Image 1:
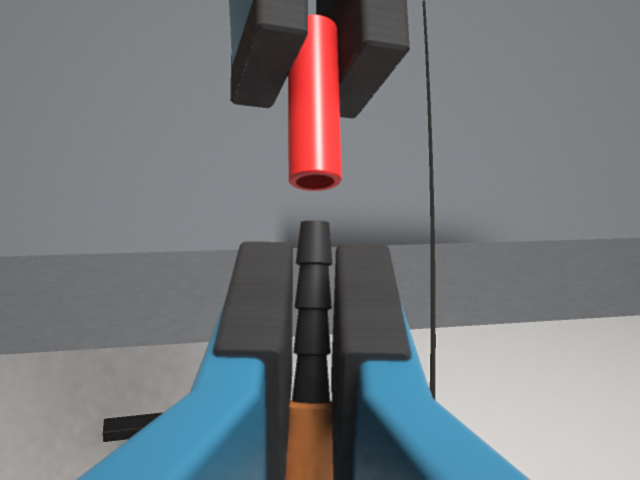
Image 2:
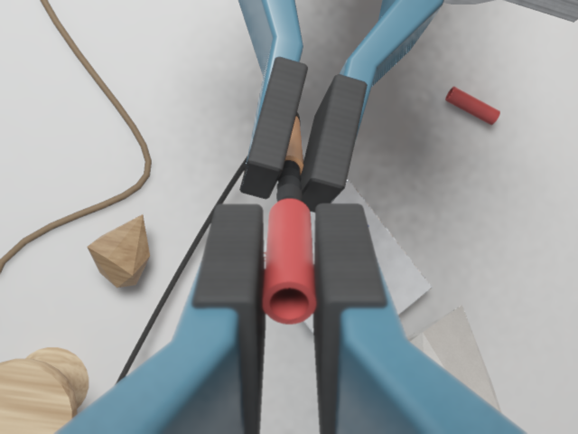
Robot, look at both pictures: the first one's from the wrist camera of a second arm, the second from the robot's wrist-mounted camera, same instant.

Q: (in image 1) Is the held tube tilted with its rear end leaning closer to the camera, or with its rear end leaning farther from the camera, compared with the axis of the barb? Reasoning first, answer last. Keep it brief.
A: Leading end at (315, 182)
20 mm back along its center line: (312, 63)
If it were straight, that would be at (318, 53)
The difference has a component of 8.4 px farther from the camera
At about 2.73 px/mm, that's 8.4 / 2.73 = 3.1 mm
Its rear end leans asin(3.1 / 20) = 9° that way, so its leading end points closer to the camera
=> Farther

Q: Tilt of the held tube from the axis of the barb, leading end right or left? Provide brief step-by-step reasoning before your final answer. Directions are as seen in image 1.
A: Leading end at (315, 182)
20 mm back along its center line: (312, 63)
If it were straight, that would be at (318, 53)
The difference has a component of 5.0 px left
At about 6.46 px/mm, that's 5.0 / 6.46 = 0.8 mm
Its rear end leans asin(0.8 / 20) = 2° that way, so its leading end points right
=> Right
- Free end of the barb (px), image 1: (315, 222)
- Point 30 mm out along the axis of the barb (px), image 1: (319, 29)
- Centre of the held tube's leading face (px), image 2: (289, 216)
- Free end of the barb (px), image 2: (289, 205)
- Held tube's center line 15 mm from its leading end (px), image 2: (289, 261)
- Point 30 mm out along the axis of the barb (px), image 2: (289, 272)
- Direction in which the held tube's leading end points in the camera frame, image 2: [0.01, -0.49, 0.87]
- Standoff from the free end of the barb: 6.1 mm
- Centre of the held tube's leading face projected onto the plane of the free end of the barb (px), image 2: (289, 206)
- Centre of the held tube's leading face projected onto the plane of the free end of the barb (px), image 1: (314, 222)
